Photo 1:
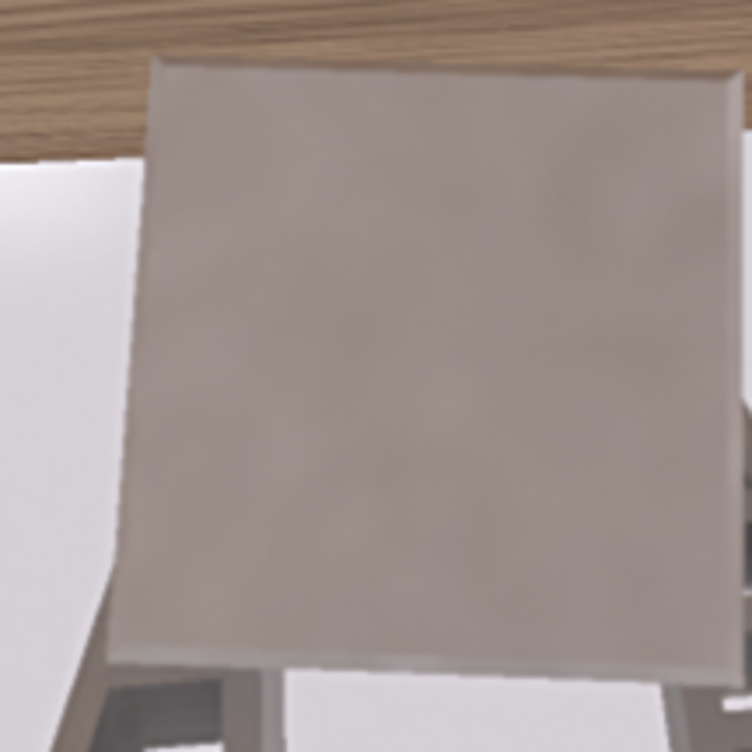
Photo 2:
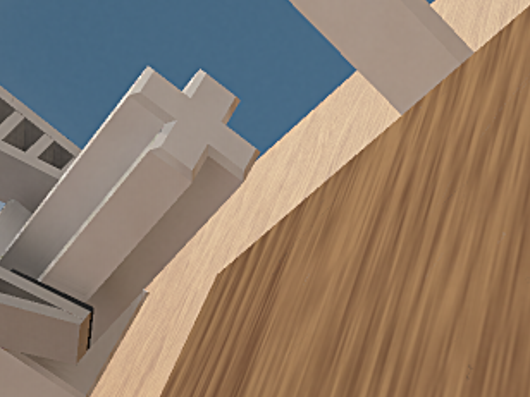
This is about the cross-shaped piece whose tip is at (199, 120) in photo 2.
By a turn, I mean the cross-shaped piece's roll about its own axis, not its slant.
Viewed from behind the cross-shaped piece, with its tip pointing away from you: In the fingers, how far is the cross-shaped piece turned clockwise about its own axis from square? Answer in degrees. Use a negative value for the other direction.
7
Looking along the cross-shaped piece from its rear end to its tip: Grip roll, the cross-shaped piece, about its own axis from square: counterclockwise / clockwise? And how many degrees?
7° clockwise
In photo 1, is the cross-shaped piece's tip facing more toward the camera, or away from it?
away
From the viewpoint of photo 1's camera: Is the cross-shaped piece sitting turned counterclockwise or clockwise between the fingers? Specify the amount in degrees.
7° clockwise
